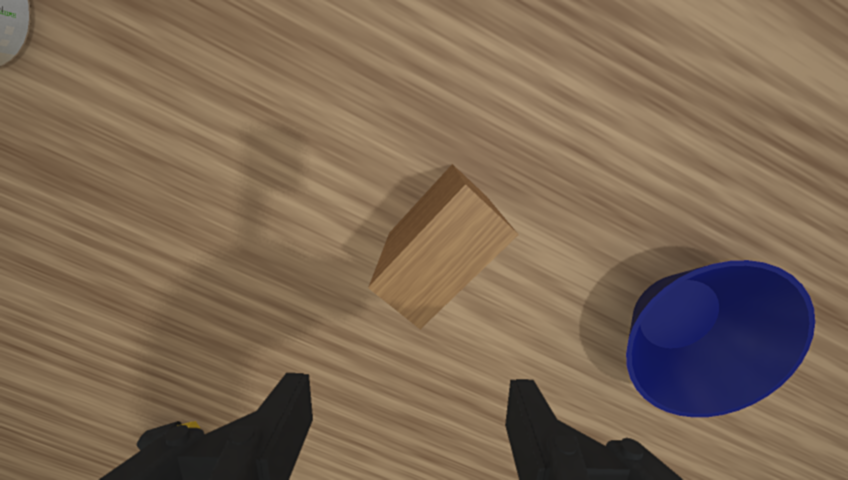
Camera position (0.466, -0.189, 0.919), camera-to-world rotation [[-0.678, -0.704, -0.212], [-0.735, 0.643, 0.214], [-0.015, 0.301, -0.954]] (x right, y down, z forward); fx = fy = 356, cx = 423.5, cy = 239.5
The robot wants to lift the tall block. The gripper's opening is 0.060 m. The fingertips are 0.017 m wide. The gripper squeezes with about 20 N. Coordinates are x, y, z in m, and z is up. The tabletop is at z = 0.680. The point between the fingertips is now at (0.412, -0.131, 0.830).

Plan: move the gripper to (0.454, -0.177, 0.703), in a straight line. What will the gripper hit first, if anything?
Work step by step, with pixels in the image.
Path of the gripper's tip: (409, 399) to (428, 157)
Height above the table: 0.150 m to 0.023 m
After 0.067 m, a finger hits the tall block at (494, 229).
Answer: The tall block
